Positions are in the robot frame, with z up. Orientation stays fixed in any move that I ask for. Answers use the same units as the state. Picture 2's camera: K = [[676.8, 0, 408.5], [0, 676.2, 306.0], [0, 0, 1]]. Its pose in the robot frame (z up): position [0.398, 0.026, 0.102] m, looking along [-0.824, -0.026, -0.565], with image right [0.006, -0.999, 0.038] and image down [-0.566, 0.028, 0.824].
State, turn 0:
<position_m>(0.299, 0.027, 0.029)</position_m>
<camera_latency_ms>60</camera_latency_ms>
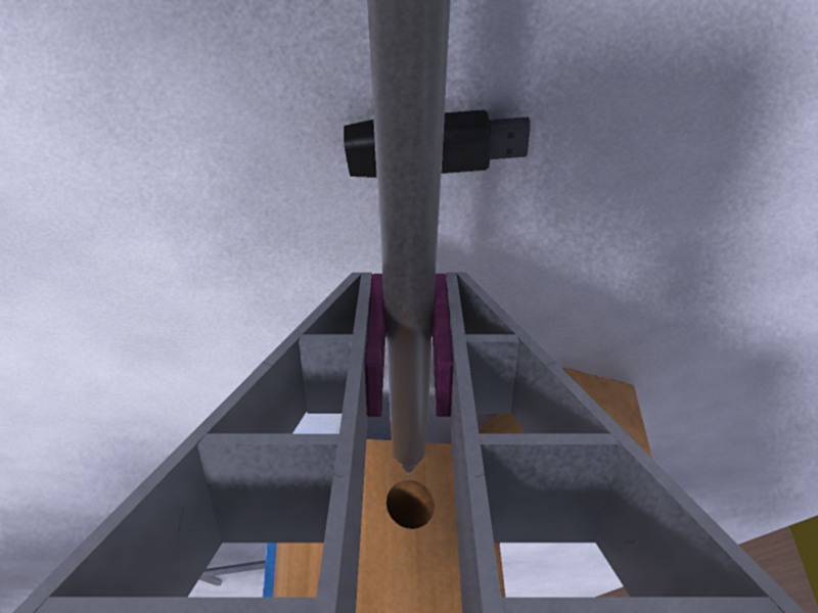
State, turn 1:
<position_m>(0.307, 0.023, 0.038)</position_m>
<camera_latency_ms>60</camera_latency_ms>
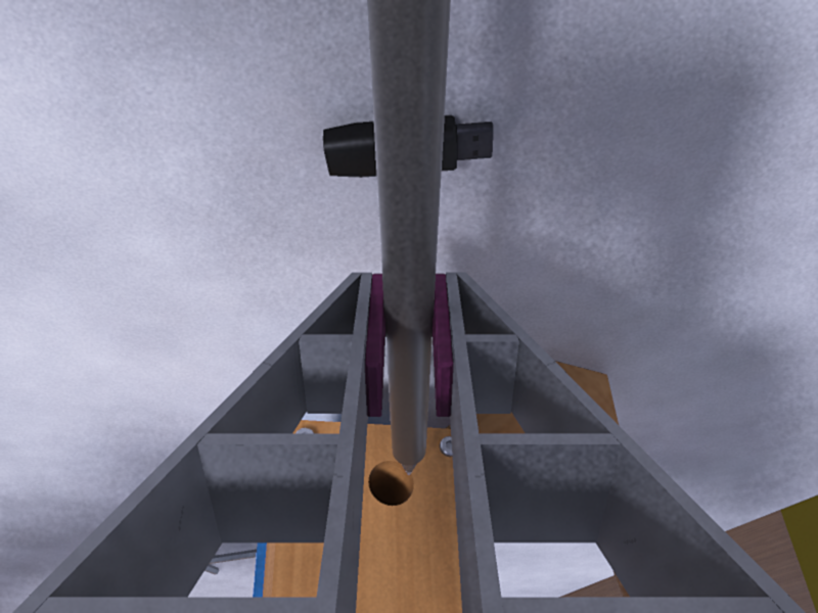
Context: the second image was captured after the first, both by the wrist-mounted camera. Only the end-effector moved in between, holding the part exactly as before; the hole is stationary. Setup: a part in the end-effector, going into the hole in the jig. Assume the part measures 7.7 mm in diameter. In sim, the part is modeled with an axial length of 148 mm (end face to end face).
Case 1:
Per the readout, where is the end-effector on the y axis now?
0.023
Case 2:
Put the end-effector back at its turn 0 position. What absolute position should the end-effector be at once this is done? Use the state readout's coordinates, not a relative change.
(0.299, 0.027, 0.029)
